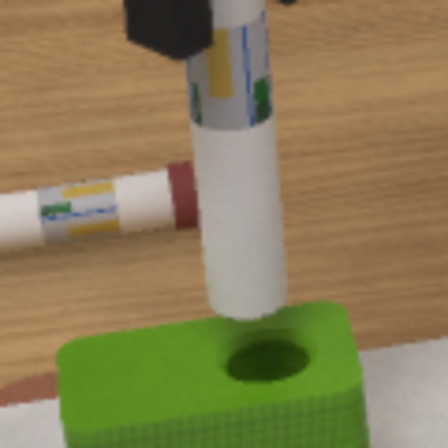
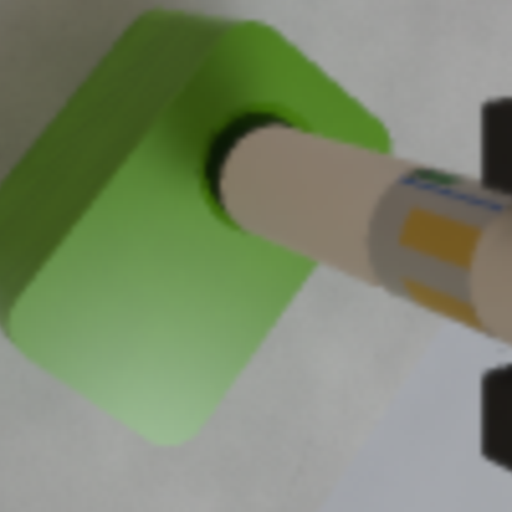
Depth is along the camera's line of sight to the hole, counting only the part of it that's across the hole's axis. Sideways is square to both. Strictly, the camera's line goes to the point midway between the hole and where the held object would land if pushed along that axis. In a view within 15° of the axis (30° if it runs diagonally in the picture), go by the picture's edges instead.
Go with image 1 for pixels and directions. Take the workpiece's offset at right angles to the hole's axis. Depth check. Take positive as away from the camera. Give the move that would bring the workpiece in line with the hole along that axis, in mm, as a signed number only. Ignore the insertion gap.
-2.8

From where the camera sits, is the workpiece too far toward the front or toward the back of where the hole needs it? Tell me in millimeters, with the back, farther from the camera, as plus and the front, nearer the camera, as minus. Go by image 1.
+2.8 mm

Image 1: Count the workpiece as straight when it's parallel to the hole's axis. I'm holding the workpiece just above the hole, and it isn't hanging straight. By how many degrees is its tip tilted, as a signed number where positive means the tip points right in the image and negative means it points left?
-2.0°

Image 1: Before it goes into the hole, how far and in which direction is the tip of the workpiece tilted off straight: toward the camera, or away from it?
3.1° away from the camera

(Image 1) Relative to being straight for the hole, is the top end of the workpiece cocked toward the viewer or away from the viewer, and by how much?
Toward the viewer, 3.1°

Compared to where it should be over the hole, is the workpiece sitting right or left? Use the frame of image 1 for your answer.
left
